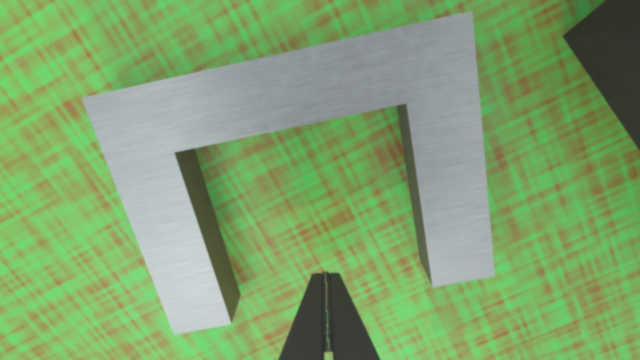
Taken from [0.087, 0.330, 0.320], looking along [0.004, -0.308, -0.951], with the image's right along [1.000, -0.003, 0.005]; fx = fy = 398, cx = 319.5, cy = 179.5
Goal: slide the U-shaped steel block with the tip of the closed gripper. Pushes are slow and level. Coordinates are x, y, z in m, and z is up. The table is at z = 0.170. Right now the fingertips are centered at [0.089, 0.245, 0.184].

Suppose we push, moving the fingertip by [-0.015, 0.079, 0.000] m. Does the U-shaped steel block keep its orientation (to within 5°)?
Yes.
